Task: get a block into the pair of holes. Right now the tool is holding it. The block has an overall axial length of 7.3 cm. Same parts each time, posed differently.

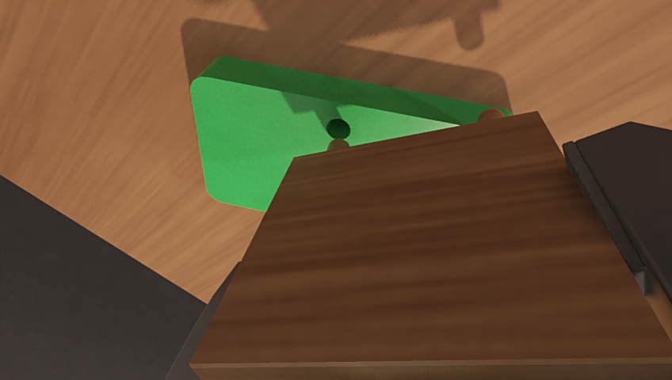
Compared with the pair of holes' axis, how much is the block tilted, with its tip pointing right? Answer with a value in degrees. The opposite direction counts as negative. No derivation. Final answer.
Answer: -1
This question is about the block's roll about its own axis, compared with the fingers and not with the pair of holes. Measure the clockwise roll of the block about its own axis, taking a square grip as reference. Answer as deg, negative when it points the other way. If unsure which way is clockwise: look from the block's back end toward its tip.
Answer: 13
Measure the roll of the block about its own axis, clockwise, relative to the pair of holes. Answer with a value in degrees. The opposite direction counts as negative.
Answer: -24
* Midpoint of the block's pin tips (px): [410, 134]

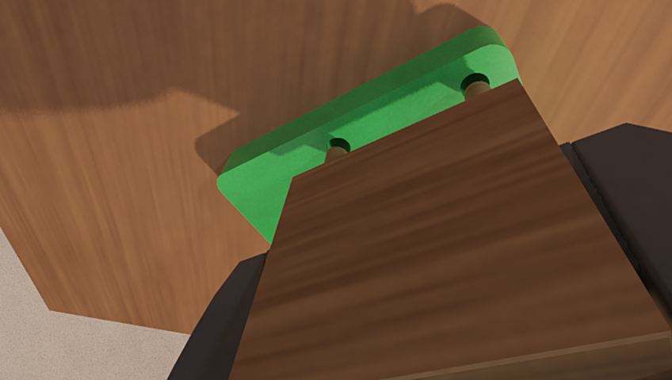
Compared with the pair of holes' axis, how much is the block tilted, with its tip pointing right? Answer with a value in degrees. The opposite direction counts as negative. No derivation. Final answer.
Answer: 0
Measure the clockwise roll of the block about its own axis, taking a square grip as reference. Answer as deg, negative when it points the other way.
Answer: 0
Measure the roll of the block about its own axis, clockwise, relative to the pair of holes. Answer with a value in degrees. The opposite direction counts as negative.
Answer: 0
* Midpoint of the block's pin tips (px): [401, 126]

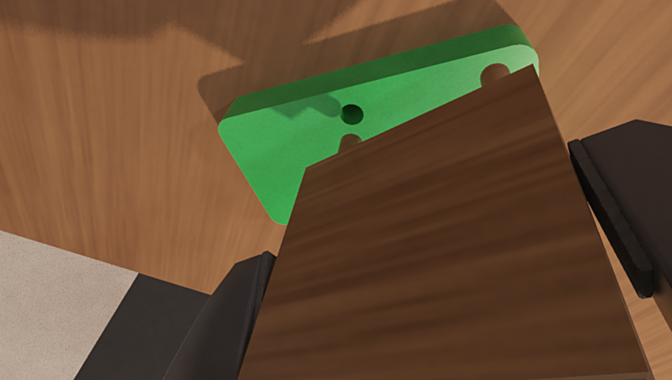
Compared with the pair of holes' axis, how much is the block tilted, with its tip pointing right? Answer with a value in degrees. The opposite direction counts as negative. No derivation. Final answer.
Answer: 2
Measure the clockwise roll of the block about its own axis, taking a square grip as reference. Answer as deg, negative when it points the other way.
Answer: -4
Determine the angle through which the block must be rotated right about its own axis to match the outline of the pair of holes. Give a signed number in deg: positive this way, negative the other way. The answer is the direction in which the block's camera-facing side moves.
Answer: 17
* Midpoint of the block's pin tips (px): [415, 111]
